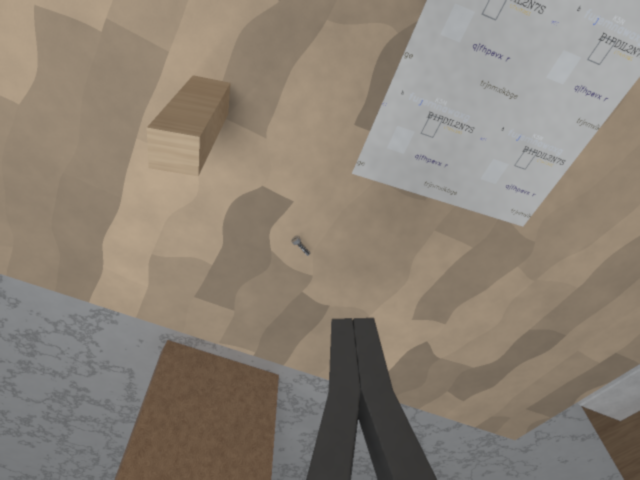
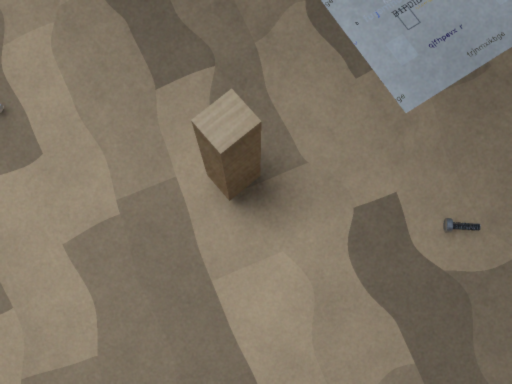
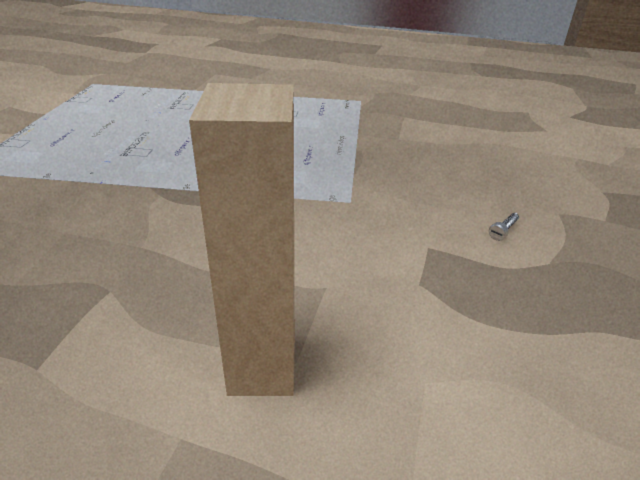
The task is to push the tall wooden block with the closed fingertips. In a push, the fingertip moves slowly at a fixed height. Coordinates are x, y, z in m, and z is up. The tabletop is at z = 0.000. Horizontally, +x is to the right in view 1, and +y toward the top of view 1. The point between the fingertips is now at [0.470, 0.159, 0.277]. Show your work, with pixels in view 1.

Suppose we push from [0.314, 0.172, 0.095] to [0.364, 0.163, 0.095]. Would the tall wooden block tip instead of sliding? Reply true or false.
Center of mass: [195, 119]
Path: [109, 122] to [184, 135]
The push is 0.095 m up, and the edge of the base is 0.016 m past the center of mass.
Tipping takes table friction over about 0.2, and most tables have more.
Answer: true
